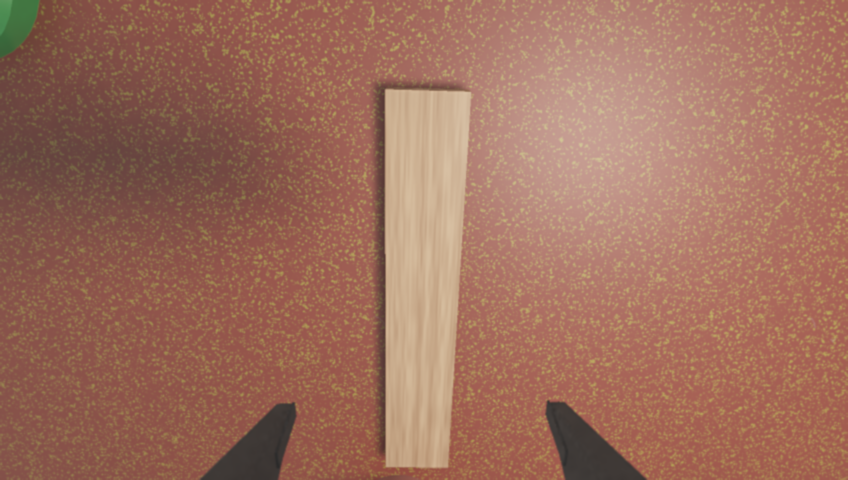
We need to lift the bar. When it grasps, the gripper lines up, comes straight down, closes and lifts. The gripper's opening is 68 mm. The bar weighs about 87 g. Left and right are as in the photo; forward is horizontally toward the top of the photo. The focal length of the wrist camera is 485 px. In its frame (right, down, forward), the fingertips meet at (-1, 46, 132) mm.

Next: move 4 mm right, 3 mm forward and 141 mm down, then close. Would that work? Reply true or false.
false

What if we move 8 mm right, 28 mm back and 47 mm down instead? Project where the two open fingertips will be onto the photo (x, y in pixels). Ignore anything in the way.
(352, 380) and (528, 379)

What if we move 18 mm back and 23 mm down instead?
(317, 402) and (523, 401)
